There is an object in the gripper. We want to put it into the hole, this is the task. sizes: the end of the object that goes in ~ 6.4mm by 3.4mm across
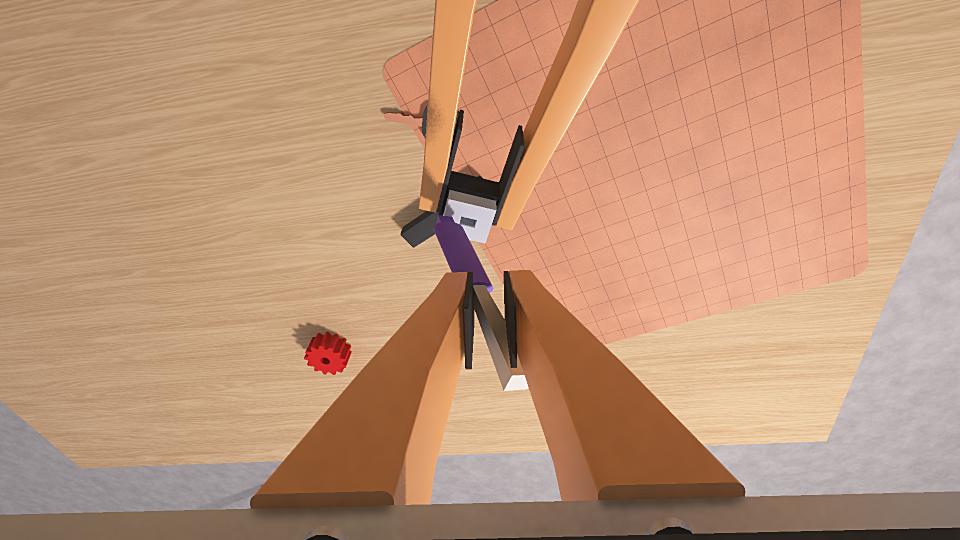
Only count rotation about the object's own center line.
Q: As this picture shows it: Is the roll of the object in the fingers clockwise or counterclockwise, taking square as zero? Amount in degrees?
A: Clockwise, 21°
